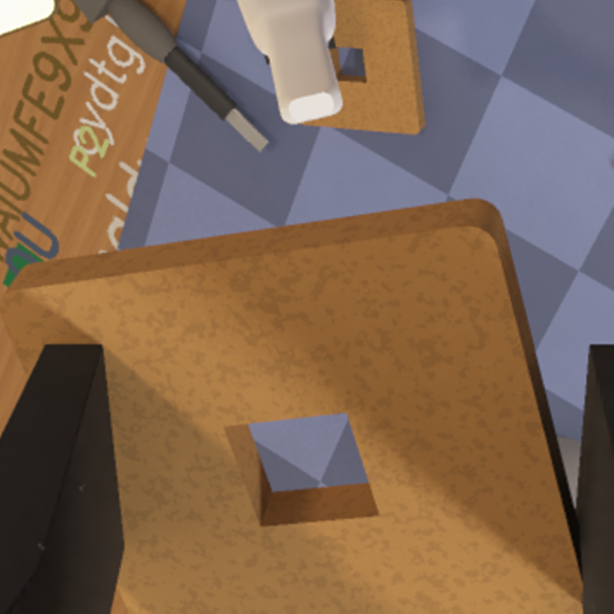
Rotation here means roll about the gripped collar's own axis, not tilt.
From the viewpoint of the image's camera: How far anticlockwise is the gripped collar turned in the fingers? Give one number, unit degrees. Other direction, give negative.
15
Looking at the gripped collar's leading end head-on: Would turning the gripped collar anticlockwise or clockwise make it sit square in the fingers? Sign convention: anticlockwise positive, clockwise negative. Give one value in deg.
15
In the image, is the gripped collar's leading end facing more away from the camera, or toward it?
Away
